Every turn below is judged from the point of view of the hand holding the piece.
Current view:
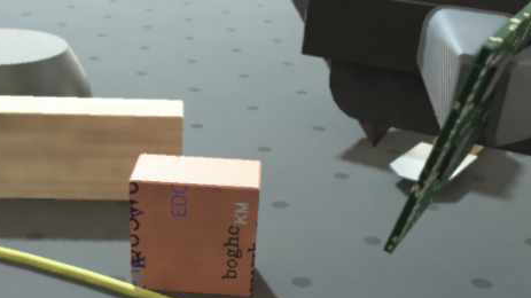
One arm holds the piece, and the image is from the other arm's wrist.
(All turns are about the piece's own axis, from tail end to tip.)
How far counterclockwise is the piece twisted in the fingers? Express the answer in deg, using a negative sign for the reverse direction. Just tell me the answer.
14.5
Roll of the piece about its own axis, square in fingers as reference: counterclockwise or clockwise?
counterclockwise
